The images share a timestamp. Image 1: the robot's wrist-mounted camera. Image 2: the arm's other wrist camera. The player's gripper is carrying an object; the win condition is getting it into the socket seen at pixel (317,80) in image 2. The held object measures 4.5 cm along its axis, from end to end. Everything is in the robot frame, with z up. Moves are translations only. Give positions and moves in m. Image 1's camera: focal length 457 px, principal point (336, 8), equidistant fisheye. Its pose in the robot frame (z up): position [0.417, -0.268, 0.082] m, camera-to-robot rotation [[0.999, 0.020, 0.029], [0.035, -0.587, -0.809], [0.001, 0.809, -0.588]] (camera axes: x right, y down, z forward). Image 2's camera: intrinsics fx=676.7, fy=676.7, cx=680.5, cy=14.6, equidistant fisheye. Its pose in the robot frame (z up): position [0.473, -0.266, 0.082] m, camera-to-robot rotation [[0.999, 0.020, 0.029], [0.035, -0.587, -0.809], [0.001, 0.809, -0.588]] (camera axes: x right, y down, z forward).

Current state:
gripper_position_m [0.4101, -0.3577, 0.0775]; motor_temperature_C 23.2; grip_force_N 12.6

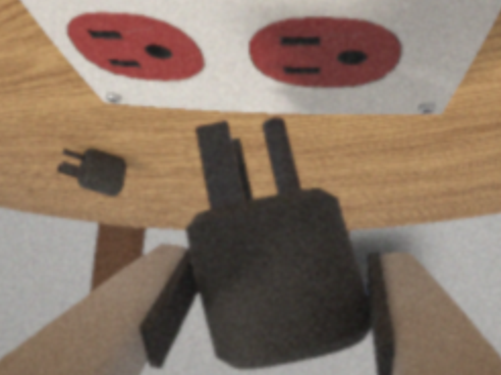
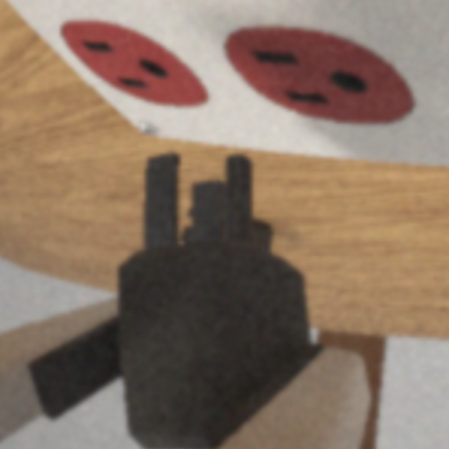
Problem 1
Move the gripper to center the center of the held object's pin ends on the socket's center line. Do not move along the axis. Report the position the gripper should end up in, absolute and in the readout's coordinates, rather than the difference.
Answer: [0.4260, -0.3583, 0.0775]
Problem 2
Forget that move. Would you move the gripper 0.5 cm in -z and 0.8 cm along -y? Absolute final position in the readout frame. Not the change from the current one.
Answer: [0.4101, -0.3657, 0.0725]
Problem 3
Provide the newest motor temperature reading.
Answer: 23.2 C
